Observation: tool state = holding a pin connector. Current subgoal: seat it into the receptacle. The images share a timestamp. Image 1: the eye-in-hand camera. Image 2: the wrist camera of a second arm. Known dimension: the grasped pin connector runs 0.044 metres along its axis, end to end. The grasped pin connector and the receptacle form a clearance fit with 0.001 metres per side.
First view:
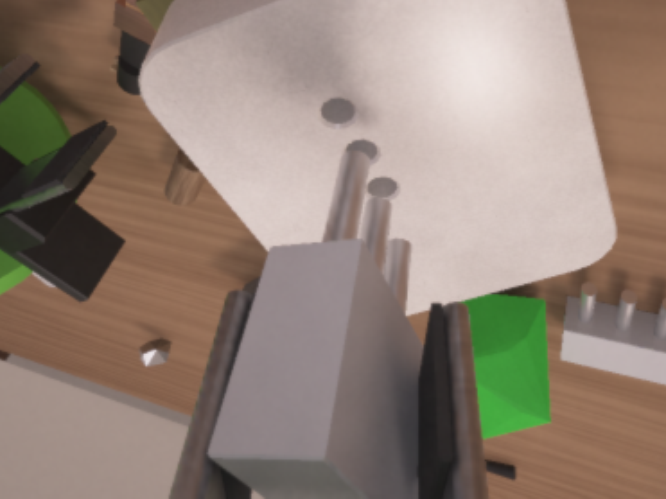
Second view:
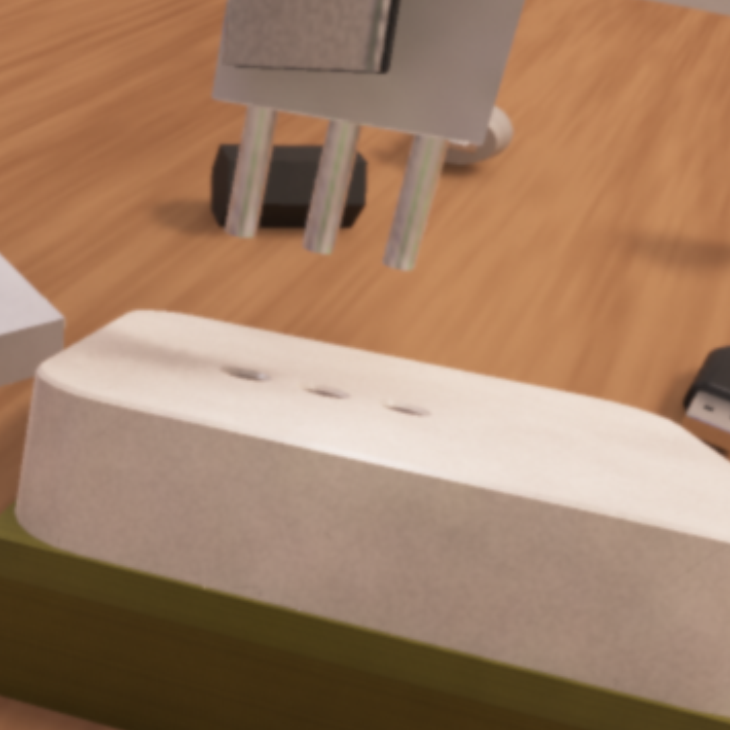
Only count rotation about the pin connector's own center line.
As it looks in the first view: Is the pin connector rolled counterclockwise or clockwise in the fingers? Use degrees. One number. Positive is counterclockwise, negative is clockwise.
21
